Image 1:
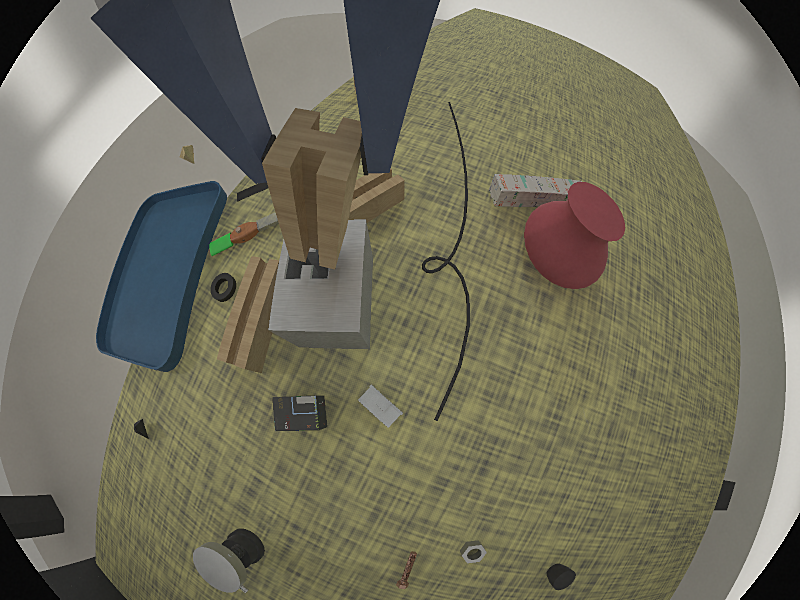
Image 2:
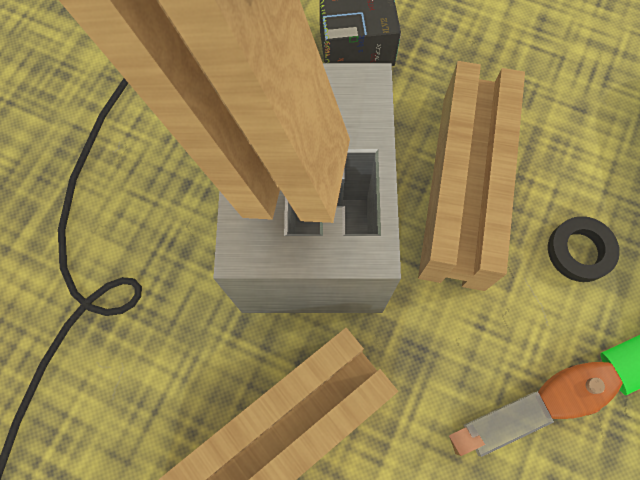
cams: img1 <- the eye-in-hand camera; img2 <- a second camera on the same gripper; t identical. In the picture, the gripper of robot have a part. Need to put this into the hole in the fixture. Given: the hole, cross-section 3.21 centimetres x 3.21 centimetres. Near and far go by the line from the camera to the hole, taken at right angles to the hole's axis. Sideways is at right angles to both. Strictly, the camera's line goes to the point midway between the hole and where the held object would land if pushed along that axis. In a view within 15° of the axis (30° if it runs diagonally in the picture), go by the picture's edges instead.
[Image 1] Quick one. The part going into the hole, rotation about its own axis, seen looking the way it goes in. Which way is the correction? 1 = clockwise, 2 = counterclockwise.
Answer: 2
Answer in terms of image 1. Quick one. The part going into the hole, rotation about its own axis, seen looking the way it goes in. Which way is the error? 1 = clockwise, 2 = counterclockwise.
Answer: 1
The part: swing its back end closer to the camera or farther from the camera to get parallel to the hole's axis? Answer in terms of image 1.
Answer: farther
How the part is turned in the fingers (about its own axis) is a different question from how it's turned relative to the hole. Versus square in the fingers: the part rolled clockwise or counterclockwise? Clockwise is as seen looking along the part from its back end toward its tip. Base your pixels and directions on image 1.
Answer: clockwise
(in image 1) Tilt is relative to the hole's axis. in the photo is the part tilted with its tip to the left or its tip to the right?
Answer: left
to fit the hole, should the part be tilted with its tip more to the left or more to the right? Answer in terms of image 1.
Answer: right
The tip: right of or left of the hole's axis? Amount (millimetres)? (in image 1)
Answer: 11.4 mm right
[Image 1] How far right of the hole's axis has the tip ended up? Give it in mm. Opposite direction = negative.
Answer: 11.4
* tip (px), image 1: (318, 242)
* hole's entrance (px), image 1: (308, 257)
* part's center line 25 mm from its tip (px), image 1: (318, 226)
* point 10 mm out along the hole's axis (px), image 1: (304, 251)
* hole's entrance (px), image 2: (332, 191)
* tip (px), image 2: (296, 178)
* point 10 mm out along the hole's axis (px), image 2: (332, 179)
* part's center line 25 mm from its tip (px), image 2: (270, 132)
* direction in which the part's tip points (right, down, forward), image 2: [0.25, 0.42, 0.87]
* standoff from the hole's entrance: 16.2 mm
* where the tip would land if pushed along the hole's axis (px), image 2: (299, 197)
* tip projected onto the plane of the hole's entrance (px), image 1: (324, 254)
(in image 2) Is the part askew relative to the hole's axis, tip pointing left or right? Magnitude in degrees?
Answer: 14.1 deg right
